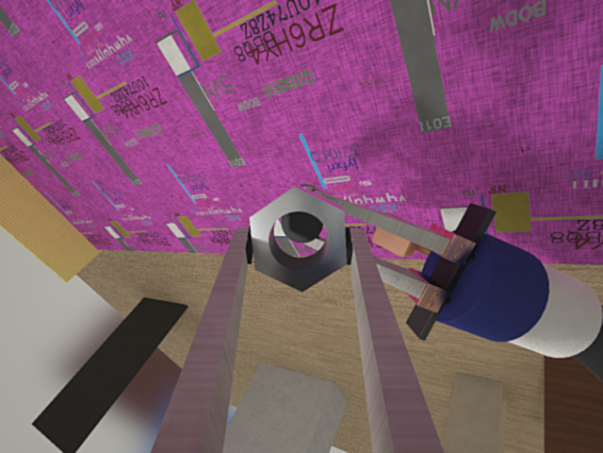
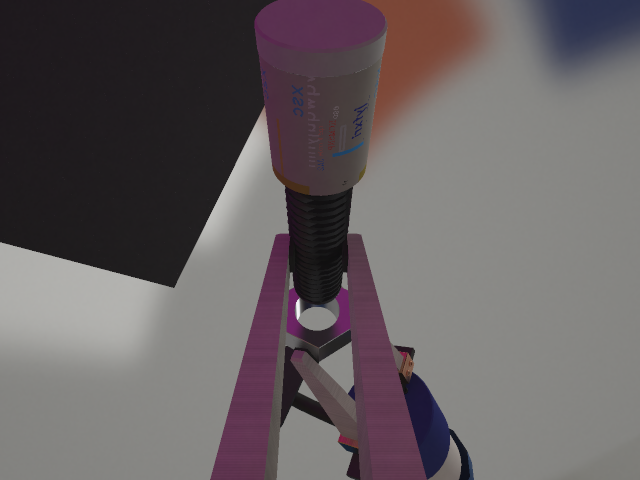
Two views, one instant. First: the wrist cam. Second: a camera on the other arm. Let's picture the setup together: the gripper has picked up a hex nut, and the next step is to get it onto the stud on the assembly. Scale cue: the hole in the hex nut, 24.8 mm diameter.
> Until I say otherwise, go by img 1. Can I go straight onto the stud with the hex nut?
Yes. It's lined up and straight, so guide it straight on.
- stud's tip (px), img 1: [302, 222]
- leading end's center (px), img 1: [300, 231]
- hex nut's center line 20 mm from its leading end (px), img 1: [298, 241]
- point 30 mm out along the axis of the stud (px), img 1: [300, 233]
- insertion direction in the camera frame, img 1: [0.03, -0.19, 0.98]
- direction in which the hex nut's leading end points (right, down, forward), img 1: [0.04, -0.20, 0.98]
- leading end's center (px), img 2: [317, 309]
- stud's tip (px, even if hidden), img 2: [317, 284]
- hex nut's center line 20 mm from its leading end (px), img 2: [317, 325]
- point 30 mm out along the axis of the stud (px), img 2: [317, 312]
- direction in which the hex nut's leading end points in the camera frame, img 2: [0.00, -0.60, -0.80]
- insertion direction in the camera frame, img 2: [0.01, -0.60, -0.80]
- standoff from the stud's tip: 27.1 mm
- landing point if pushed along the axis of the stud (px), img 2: [317, 284]
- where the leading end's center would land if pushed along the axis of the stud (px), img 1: [302, 222]
